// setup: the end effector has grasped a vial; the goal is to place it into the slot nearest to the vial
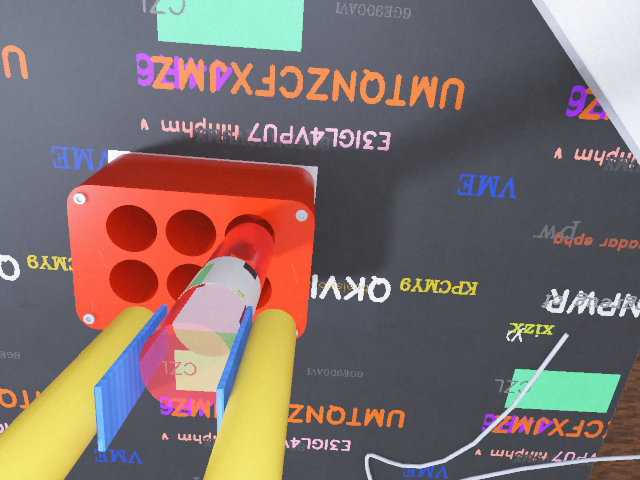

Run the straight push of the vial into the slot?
Not yet. Tilt the vial's tail end 3° right and 9° away from the camera, pivoting on its tip. Move the vial 0.8 mm left. Then guide it straight in.
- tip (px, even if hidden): (249, 246)
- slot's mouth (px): (249, 237)
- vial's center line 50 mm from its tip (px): (229, 284)
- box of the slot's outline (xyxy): [224, 214, 274, 260]
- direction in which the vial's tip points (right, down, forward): [0.00, -0.22, 0.98]
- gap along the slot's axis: 7.8 mm
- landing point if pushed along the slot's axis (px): (251, 239)
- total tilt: 10°
